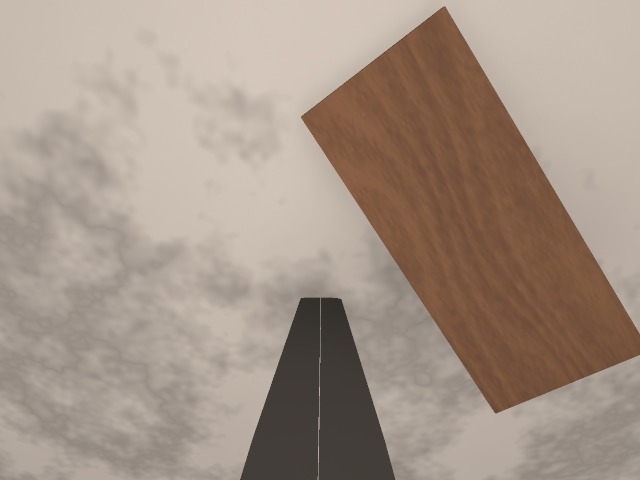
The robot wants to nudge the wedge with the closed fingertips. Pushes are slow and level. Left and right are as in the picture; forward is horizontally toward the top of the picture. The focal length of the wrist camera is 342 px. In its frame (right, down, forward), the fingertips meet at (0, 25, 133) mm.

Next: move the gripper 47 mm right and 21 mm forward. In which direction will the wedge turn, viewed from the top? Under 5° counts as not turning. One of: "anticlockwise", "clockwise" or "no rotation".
no rotation

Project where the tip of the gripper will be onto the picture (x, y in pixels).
(451, 256)

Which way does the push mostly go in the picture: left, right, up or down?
right

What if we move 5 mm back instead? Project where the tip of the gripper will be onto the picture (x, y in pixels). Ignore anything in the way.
(320, 315)
